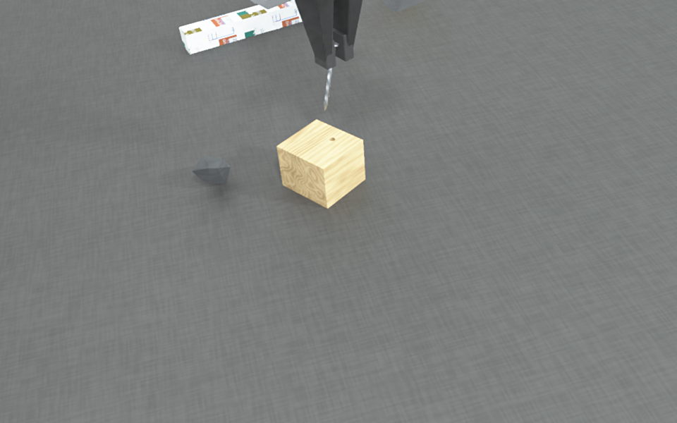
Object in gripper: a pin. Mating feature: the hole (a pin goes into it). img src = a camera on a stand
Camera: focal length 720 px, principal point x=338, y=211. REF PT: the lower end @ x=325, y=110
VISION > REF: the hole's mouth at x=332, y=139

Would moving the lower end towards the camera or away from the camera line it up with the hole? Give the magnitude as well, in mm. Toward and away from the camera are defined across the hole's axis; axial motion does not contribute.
Towards, 4.6 mm

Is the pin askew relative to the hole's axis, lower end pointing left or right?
Left

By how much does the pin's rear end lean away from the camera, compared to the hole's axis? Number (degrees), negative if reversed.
10

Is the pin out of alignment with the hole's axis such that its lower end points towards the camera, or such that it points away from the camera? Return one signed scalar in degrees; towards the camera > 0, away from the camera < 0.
10

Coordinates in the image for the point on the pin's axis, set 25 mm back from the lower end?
x=330, y=71

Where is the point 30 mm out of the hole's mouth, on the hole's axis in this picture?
x=328, y=98

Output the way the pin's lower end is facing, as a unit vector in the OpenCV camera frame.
[-0.14, 0.86, 0.49]

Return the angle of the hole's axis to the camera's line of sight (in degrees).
55°

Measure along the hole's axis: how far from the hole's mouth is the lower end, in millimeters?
18.9 mm

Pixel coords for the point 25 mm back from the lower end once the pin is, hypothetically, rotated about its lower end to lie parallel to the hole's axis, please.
x=321, y=74

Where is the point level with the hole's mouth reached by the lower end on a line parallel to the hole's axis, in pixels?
x=327, y=135

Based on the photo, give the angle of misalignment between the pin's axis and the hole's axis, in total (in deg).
16°
